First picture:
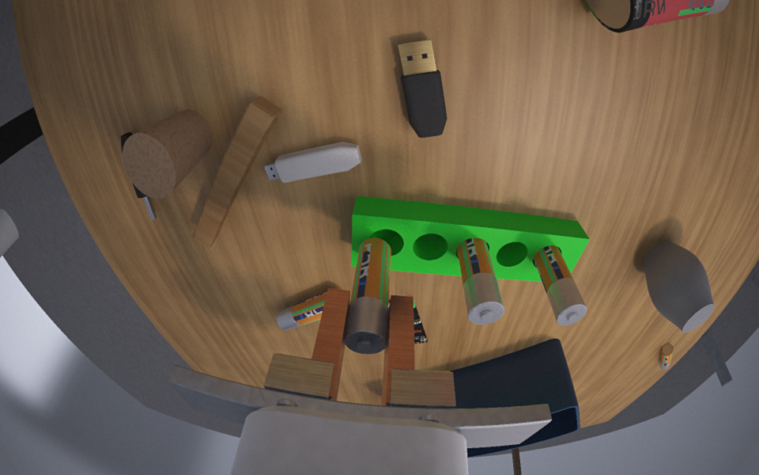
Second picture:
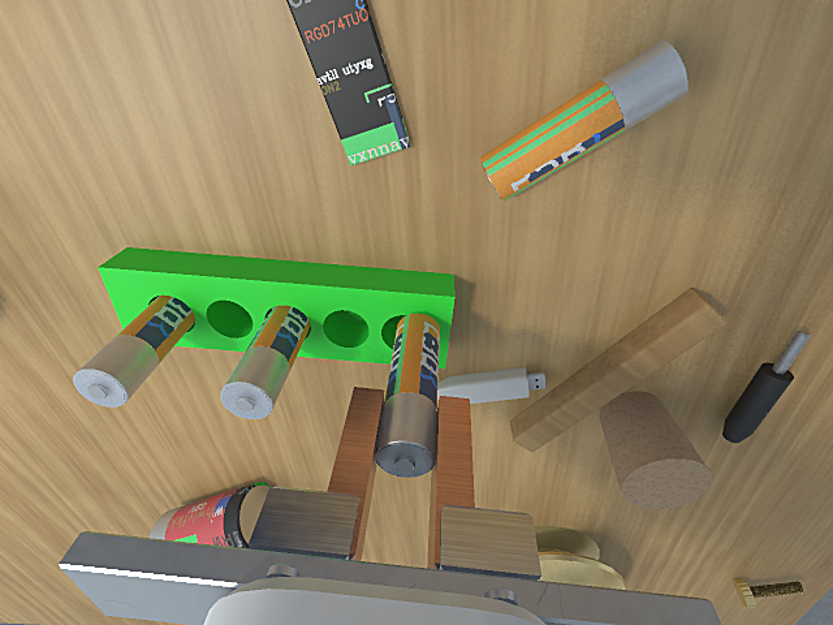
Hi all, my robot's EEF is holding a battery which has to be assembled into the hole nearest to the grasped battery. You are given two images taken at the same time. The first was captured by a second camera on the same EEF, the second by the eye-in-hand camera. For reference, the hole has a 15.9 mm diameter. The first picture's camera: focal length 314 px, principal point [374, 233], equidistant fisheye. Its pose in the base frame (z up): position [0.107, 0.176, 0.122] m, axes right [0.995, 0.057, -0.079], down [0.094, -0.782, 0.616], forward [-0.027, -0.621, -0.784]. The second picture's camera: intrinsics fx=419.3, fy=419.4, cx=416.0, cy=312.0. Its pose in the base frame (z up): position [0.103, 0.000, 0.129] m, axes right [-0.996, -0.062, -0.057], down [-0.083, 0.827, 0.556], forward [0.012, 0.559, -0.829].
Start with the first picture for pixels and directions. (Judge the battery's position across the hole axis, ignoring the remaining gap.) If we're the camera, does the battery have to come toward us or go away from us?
toward us
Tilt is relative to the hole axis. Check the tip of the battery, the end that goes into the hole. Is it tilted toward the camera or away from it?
Away from it
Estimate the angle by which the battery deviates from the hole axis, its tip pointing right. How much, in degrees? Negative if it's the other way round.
-1
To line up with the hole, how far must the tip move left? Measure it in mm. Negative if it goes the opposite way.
-5
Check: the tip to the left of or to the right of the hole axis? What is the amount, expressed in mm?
5 mm left
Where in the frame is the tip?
[375, 250]
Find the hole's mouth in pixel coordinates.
[386, 243]
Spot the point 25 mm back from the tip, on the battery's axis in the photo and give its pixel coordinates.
[370, 290]
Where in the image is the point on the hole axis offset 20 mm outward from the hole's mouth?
[383, 275]
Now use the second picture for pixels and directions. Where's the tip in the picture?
[418, 330]
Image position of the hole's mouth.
[404, 334]
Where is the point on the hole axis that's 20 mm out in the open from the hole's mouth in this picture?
[399, 374]
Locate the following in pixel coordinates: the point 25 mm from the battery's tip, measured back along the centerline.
[412, 384]
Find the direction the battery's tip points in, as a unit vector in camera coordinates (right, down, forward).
[0.07, -0.59, 0.81]
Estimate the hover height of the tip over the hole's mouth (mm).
1
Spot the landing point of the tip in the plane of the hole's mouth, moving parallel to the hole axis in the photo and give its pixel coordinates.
[418, 327]
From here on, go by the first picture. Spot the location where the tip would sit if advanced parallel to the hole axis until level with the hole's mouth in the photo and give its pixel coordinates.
[375, 248]
